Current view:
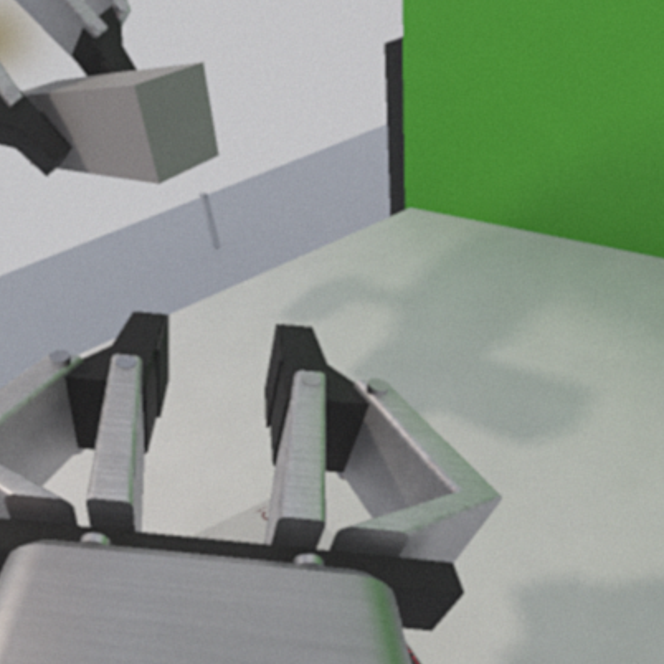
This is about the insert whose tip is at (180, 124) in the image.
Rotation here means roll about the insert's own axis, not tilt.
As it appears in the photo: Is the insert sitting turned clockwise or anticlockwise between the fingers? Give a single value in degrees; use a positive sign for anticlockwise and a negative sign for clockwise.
-16

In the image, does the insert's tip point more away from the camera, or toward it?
toward
